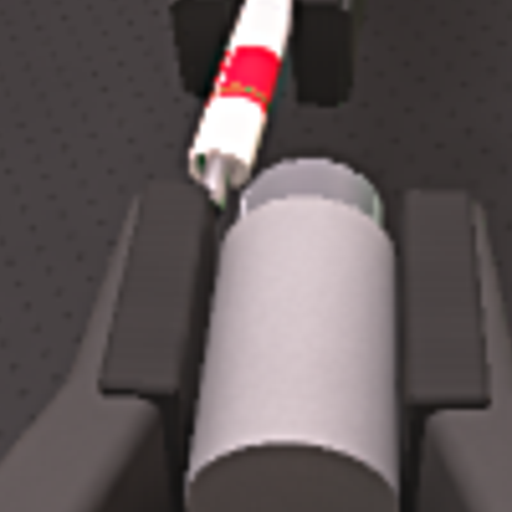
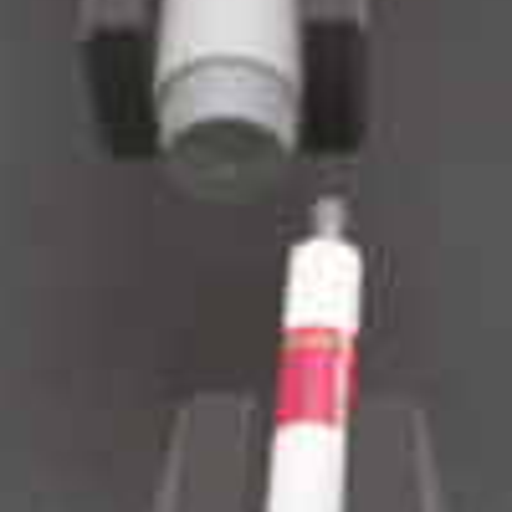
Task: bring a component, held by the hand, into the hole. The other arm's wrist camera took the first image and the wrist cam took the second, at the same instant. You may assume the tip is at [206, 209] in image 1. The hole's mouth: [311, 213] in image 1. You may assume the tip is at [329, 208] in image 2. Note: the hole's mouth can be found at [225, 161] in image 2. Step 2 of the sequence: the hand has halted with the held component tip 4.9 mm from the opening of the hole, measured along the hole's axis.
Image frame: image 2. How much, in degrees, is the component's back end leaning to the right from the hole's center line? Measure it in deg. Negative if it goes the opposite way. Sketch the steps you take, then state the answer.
Tip at [329, 208]
30 mm back along its center line: [313, 416]
If it were straight, that would be at [338, 417]
The difference has a component of 24.6 px to the left
At about 9.17 px/mm, that's 24.6 / 9.17 = 2.7 mm
Its back end leans asin(2.7 / 30) = 5° that way, so its tip points to the right
Final answer: -5
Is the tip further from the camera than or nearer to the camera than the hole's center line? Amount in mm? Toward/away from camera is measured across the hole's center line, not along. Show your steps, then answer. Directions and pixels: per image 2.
Image 2: tip at [329, 208], hole at [225, 161]
Image 1: tip at [206, 209], hole at [311, 213]
Let g be the gap along the axis, d the offset away from image 2's camera, and s the offset to the right in image 2
s ≈ 12.8 mm
In image 2 it looks 5.5 mm out along the axis: 0.73 g + 0.68 d - 0.04 s = 5.5
In image 1 it looks -0.4 mm out along the axis: 0.63 g - 0.77 d - 0.06 s = -0.4
Solving: g = 4.9 mm, d = 3.6 mm
Final answer: Further, 3.6 mm
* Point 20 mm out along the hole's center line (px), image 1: [317, 114]
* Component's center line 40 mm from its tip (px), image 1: [261, 36]
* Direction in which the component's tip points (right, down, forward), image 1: [-0.11, 0.50, -0.86]
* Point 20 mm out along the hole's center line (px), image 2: [222, 290]
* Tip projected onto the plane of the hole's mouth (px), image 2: [328, 179]
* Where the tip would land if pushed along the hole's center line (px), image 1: [202, 235]
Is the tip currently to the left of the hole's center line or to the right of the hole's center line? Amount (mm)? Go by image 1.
Left, 12.2 mm
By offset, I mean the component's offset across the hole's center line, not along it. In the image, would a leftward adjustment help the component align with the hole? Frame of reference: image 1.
No
